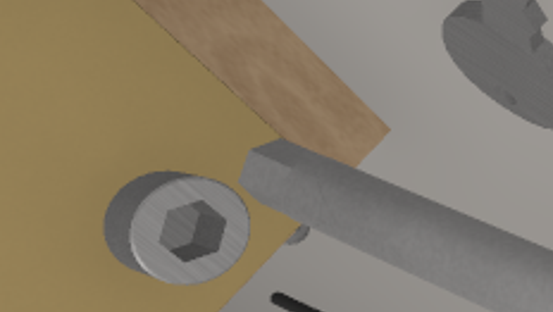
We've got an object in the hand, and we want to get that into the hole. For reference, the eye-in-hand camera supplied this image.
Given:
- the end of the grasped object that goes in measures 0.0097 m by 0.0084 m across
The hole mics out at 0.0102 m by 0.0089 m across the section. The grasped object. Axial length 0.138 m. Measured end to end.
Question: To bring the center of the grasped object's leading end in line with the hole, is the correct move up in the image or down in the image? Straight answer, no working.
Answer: down

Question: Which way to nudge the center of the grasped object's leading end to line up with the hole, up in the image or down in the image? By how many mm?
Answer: down, 11.4 mm

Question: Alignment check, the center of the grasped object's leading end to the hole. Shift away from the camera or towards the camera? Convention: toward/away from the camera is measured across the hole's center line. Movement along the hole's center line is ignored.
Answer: away

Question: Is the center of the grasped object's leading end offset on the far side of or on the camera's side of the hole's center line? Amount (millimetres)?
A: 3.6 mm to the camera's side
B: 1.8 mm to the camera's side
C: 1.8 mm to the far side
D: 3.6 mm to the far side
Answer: A

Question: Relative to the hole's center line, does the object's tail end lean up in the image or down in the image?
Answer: down

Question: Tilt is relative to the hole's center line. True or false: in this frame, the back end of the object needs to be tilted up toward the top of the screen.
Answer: True

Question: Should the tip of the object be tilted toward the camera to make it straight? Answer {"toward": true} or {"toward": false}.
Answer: {"toward": false}

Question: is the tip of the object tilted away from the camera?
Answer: no

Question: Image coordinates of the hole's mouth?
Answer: (193, 231)

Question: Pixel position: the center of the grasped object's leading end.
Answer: (267, 169)

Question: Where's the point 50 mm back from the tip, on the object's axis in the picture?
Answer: (523, 281)

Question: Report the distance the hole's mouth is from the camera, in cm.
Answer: 20.8 cm

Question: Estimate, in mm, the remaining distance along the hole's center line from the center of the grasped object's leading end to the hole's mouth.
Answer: 27.5 mm

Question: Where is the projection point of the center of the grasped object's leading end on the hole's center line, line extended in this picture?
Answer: (267, 252)

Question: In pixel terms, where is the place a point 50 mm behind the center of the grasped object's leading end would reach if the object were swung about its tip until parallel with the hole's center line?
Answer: (453, 201)
